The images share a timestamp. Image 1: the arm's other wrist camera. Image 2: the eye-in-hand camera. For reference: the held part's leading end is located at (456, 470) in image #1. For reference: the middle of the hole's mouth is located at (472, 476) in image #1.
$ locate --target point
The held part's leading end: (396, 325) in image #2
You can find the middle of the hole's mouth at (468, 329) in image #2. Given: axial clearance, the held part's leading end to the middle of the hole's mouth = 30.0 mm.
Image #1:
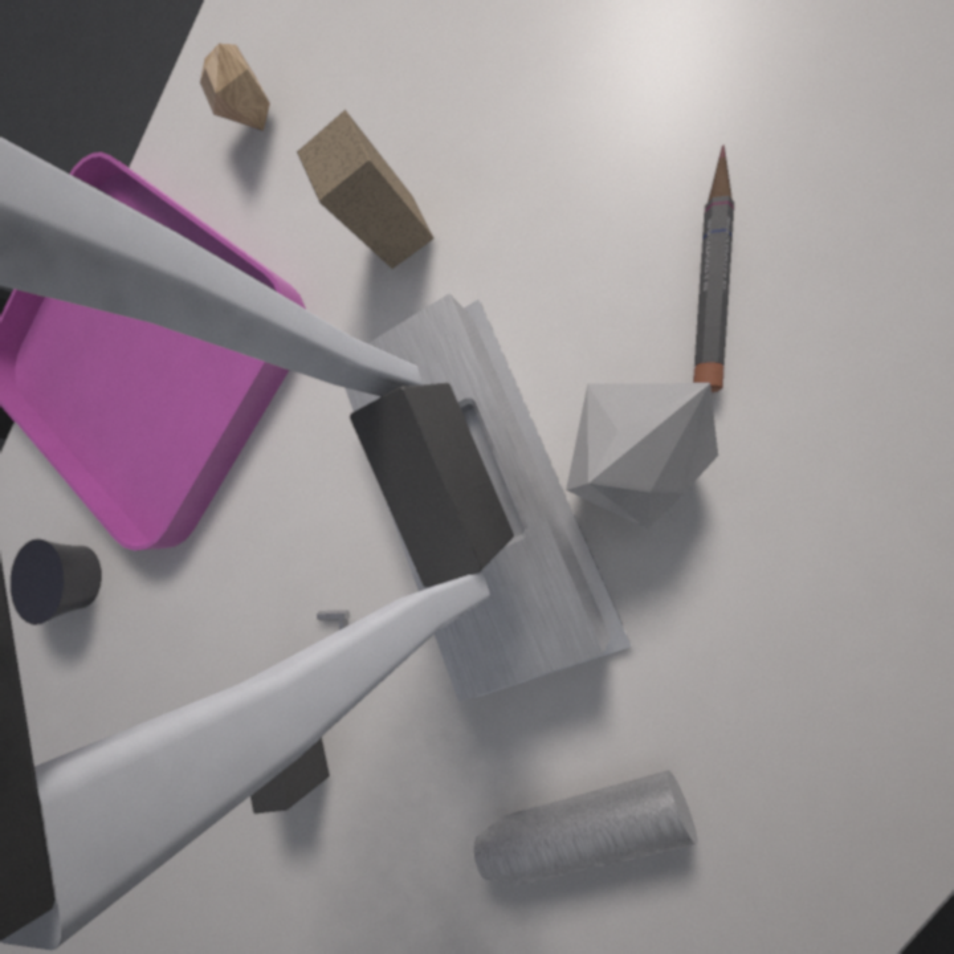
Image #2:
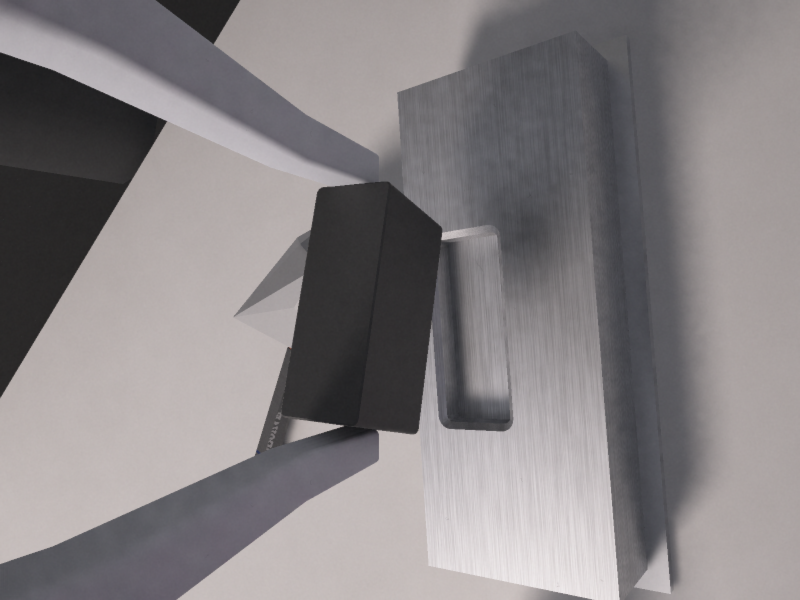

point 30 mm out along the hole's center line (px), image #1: (442, 470)
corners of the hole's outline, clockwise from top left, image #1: (424, 425), (469, 400), (524, 532), (475, 554)
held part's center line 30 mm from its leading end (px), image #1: (414, 491)
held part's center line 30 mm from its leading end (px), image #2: (336, 298)
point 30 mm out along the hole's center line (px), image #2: (412, 333)
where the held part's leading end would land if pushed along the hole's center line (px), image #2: (453, 322)
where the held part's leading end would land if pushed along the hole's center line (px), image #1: (485, 476)

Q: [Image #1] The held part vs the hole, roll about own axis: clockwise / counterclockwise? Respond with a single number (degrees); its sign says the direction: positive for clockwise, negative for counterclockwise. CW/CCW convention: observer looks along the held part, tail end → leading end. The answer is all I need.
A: 4

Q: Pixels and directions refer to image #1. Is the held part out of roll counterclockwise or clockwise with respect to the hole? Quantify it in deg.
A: clockwise, 4 degrees

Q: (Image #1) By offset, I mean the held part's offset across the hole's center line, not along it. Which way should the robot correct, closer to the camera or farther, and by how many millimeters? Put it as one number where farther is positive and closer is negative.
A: +5 mm

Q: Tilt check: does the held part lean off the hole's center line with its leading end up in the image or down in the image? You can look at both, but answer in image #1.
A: up

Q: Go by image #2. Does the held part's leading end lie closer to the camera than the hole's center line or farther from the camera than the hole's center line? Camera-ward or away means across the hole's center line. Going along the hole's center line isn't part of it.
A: farther
